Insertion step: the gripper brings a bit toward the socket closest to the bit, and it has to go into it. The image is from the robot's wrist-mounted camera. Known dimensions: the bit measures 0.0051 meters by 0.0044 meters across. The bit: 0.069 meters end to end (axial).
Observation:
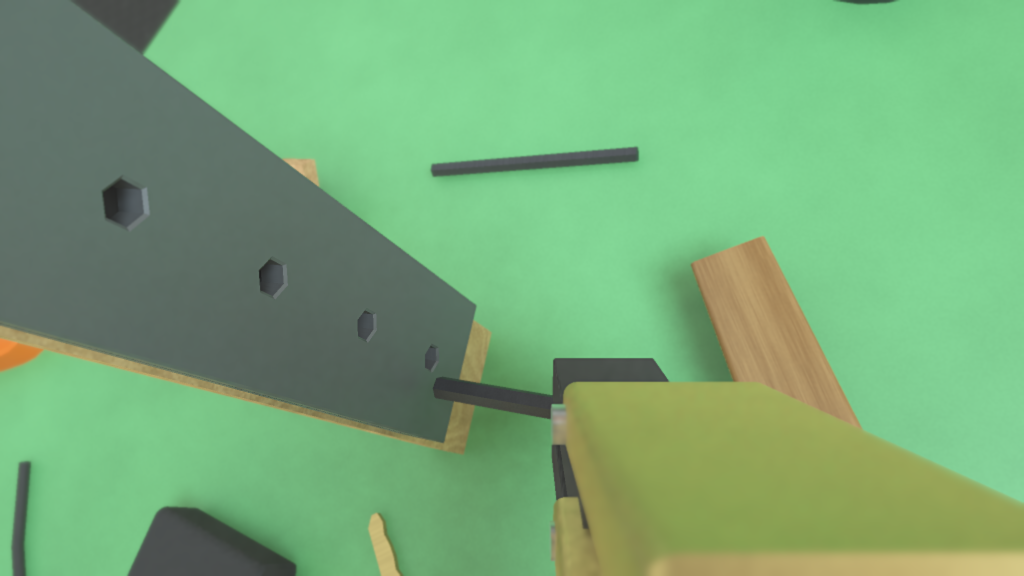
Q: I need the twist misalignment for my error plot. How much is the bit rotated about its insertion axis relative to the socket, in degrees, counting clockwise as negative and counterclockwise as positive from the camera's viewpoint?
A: 18°
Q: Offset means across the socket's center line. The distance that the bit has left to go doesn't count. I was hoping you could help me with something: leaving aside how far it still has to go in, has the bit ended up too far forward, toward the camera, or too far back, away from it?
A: forward
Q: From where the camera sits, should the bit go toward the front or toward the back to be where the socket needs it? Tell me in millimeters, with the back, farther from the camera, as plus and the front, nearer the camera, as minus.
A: +1.1 mm
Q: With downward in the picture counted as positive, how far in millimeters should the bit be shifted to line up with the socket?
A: -6.0 mm
